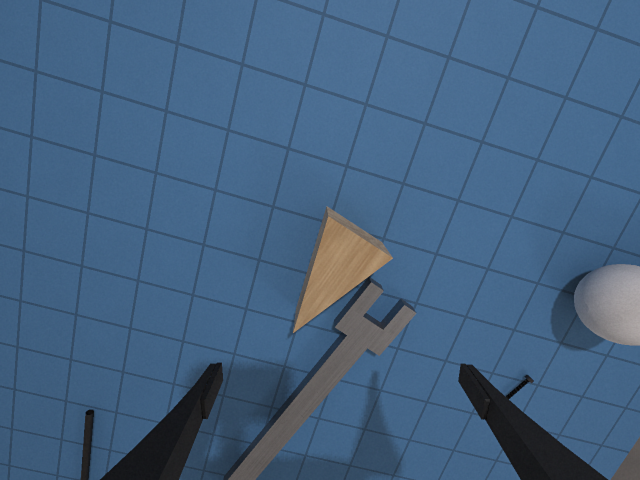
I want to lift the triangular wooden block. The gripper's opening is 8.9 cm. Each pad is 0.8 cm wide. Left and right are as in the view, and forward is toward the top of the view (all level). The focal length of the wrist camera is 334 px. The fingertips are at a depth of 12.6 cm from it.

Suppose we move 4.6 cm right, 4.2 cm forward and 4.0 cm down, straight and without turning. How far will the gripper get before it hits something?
All the way

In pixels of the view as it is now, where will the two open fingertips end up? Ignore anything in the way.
[339, 234] and [531, 236]

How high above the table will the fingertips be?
5.5 cm
